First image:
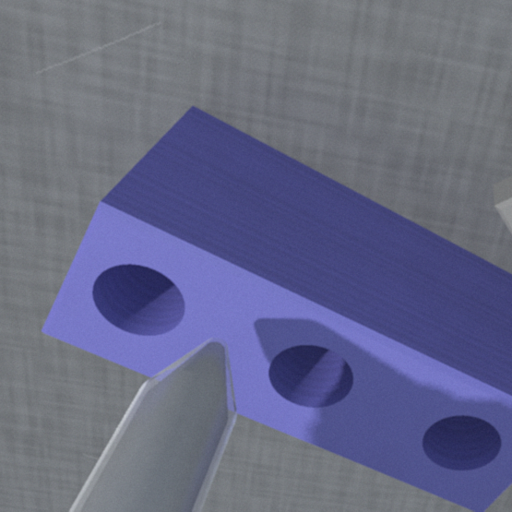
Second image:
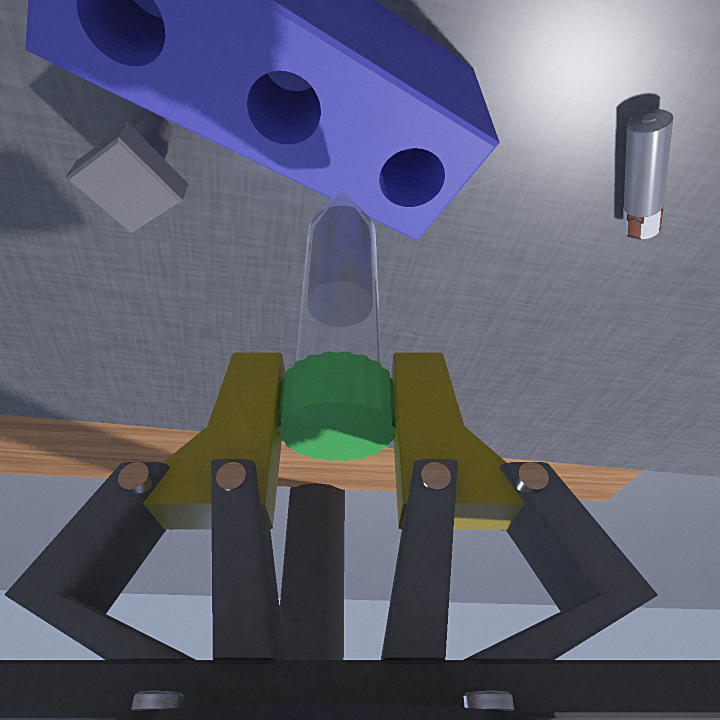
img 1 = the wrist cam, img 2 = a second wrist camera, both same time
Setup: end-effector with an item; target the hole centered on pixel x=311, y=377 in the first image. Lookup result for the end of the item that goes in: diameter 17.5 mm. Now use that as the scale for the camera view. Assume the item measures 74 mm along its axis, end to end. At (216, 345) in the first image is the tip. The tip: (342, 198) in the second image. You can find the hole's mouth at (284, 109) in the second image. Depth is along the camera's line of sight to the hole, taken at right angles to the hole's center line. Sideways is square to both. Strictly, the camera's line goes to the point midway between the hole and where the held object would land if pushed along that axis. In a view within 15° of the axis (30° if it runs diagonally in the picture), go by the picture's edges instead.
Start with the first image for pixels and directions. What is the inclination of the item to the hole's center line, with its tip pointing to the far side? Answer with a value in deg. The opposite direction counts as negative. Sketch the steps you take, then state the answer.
If it were straight, the item would be seen about 46° from end-on
It's seen about 46° from end-on
Its rear end leans 46 - 46 = 0°
Answer: 0

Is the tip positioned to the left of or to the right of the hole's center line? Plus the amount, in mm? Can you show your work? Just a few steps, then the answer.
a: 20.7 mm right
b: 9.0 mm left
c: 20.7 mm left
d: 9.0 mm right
Tip at (216, 345), hole at (311, 377)
Gap along the axis ≈ 11.5 mm
Pushed straight in, it lands at (234, 308)
Its miss has a component of 95.5 px left
Scale that way ≈ 4.61 px/mm
Offset = 95.5 / 4.61 = 20.7 mm
Answer: c

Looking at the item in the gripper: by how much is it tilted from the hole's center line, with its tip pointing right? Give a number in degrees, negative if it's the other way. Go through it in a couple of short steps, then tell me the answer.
Tip at (216, 345)
30 mm back along its center line: (153, 478)
If it were straight, that would be at (153, 478)
The difference has a component of 0.0 px right
At about 6.54 px/mm, that's 0.0 / 6.54 = 0.0 mm
Its rear end leans asin(0.0 / 30) = 0° that way
Answer: 0

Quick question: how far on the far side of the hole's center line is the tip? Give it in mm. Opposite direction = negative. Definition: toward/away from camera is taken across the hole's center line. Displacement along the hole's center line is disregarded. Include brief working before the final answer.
The first image: tip at (216, 345), hole at (311, 377)
The second image: tip at (342, 198), hole at (284, 109)
Let g be the gap along the axis, d the offset away from the first image's camera, and s the offset to the right in the first image
s ≈ -20.7 mm
In the first image it looks -1.8 mm out along the axis: 0.72 g + 0.69 d + 0.06 s = -1.8
In the second image it looks 17.7 mm out along the axis: 0.44 g - 0.9 d - 0.05 s = 17.7
Solving: g = 11.6 mm, d = -12.9 mm
Answer: -12.9
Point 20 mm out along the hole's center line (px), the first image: (290, 451)
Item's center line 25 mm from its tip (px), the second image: (341, 258)
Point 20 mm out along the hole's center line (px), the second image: (276, 149)
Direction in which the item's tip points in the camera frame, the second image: [0.00, -0.78, 0.63]
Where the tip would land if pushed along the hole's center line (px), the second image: (343, 175)

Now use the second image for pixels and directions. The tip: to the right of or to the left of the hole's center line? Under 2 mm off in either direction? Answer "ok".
Right

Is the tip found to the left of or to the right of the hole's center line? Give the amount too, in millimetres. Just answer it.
Right, 17.8 mm
